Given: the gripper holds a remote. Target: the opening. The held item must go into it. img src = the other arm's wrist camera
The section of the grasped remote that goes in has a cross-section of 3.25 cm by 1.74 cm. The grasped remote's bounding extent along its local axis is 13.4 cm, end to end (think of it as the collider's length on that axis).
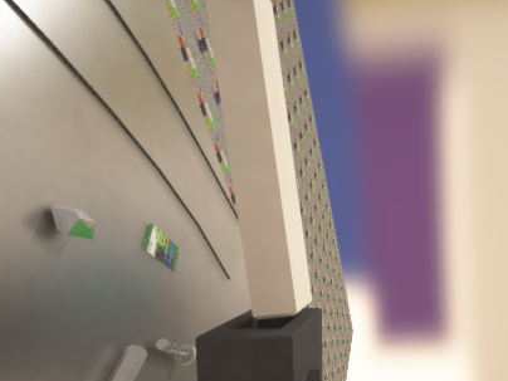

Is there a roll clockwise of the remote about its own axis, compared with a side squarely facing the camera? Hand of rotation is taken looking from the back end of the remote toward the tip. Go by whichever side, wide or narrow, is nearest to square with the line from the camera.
Yes
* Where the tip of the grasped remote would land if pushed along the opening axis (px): (285, 319)
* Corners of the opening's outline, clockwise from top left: (231, 328), (258, 312), (298, 312), (279, 328)
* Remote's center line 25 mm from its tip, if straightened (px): (284, 252)
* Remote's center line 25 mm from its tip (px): (277, 253)
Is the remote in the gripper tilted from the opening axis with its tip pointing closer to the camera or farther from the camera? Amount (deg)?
1.9° closer
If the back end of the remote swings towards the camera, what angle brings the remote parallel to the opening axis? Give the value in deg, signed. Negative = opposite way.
1.9
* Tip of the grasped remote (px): (285, 311)
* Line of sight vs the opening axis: 79.4°
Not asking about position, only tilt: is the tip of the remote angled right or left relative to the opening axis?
Right
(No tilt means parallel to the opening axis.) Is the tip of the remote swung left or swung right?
It's swung right.
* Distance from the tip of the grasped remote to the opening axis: 7.6 mm
